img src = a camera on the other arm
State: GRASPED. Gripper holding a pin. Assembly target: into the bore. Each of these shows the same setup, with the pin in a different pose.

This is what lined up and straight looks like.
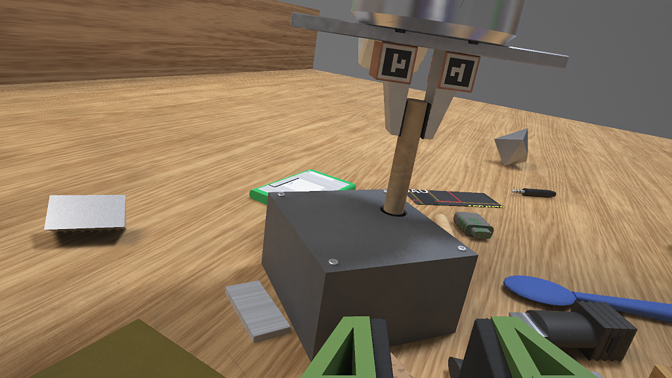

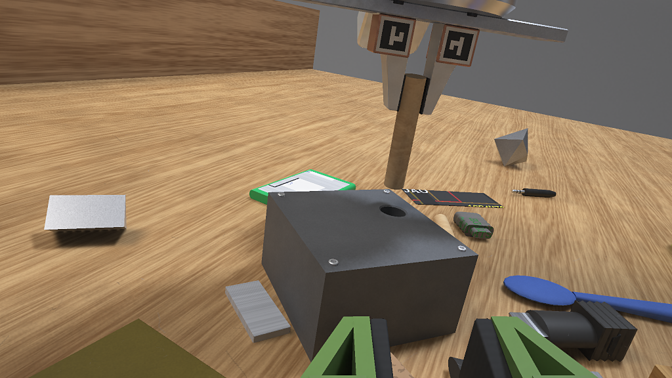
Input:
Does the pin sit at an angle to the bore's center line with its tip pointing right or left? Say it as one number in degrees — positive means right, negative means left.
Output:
0
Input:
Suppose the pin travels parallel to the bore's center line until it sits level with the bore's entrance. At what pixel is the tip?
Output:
[389, 204]
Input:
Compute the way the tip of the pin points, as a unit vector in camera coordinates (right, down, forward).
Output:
[-0.11, 0.89, 0.45]

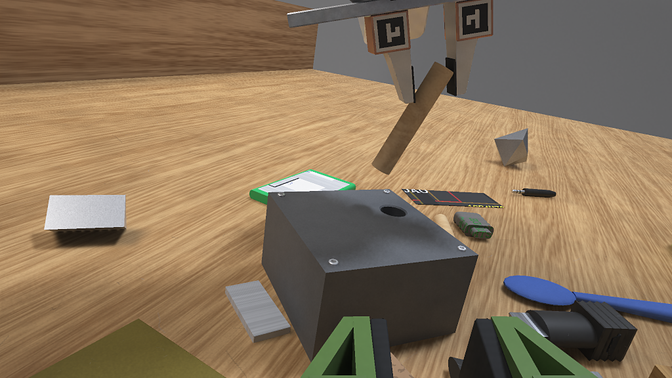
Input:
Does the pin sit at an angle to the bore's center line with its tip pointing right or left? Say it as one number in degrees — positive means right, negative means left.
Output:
-21
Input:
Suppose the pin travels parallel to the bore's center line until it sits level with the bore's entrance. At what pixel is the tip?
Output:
[373, 206]
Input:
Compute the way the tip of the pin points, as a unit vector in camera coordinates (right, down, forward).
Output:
[-0.50, 0.82, 0.28]

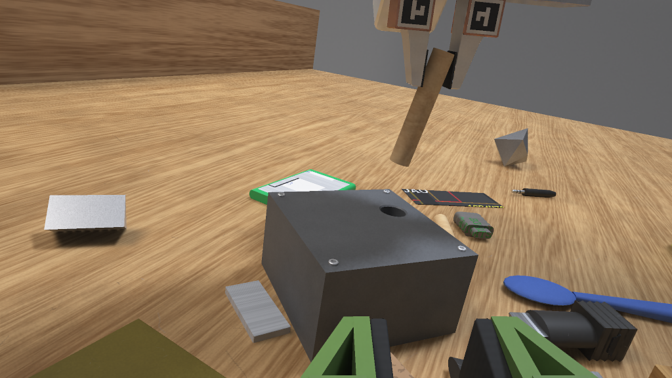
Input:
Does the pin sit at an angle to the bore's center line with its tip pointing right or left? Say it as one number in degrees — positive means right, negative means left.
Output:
-10
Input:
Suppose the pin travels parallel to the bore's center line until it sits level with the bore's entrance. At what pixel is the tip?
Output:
[390, 205]
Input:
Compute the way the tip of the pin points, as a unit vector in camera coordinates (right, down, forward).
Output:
[-0.32, 0.89, 0.32]

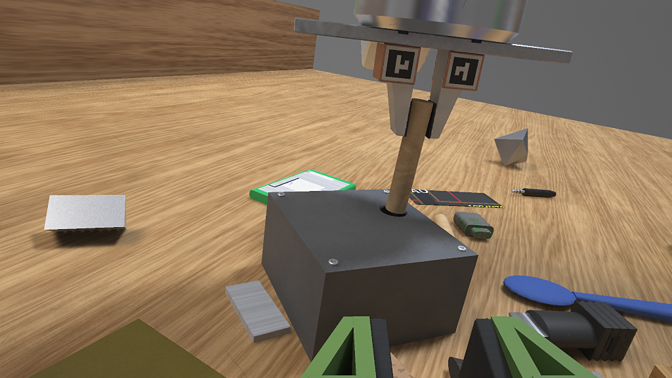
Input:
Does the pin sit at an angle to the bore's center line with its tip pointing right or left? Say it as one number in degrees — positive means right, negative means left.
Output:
-2
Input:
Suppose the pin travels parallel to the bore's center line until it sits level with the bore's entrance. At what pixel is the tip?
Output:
[395, 210]
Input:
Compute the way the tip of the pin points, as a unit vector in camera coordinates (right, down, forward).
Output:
[-0.18, 0.92, 0.35]

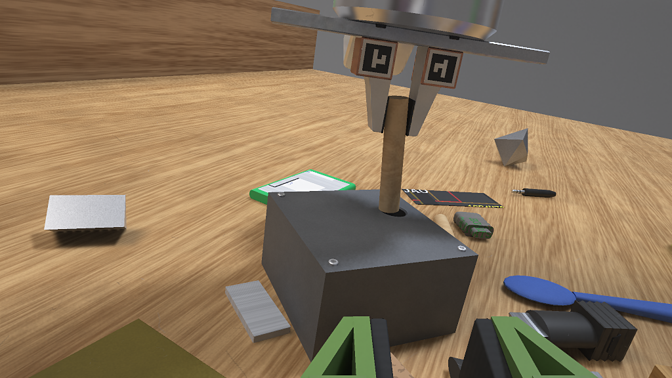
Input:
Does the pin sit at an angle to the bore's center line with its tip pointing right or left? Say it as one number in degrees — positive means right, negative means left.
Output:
7
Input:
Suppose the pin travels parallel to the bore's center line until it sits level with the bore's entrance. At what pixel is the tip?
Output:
[388, 210]
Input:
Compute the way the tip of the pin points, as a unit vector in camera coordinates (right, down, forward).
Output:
[-0.03, 0.93, 0.36]
